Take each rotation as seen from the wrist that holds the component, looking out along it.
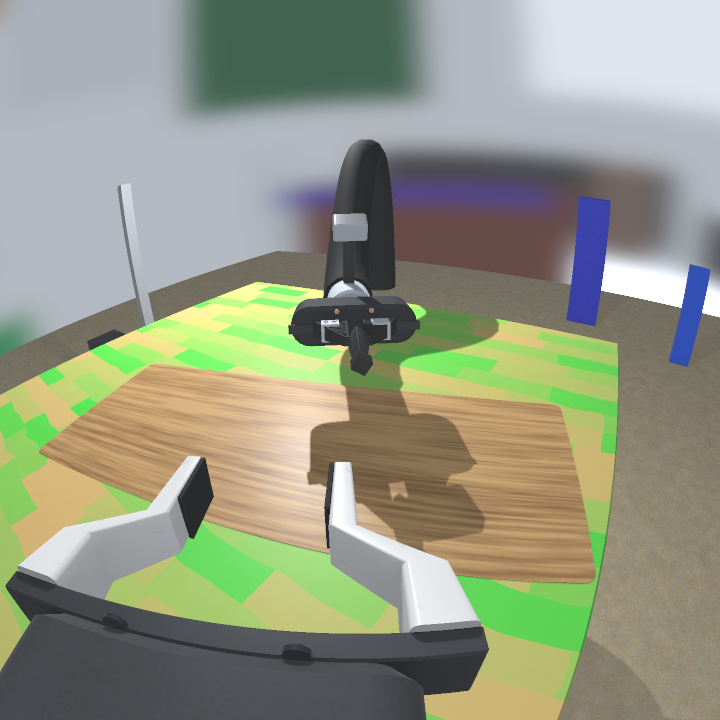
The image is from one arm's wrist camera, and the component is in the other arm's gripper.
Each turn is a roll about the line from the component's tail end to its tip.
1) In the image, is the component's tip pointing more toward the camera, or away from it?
Toward
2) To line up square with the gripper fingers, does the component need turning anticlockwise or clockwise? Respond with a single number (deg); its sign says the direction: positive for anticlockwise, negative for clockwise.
-32
